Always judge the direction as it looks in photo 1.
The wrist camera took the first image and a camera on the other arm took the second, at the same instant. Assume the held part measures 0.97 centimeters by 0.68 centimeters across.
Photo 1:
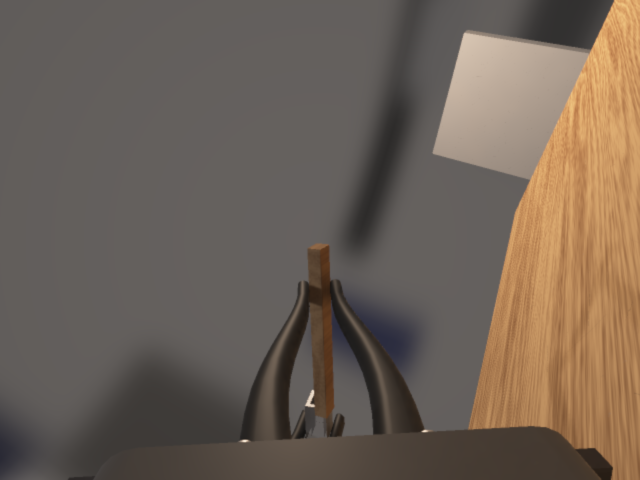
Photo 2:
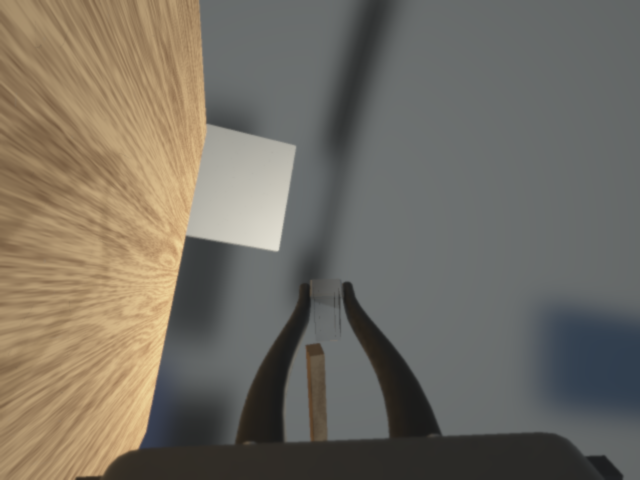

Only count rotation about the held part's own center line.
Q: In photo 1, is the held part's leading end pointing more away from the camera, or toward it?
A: away
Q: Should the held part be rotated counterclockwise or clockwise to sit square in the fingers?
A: counterclockwise
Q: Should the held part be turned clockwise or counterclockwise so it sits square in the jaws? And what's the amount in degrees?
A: 28 degrees counterclockwise
